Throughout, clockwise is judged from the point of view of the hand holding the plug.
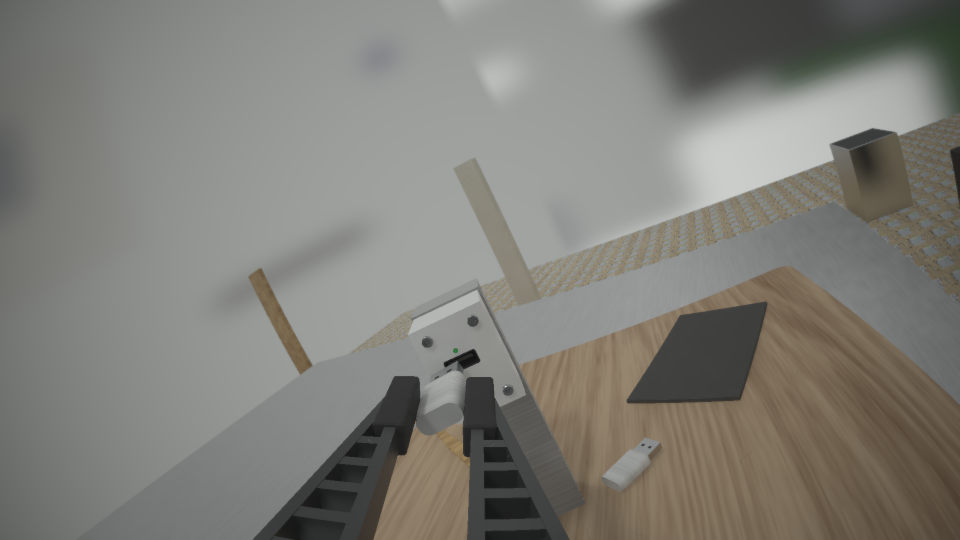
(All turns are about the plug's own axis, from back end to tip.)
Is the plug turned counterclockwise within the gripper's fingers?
Yes
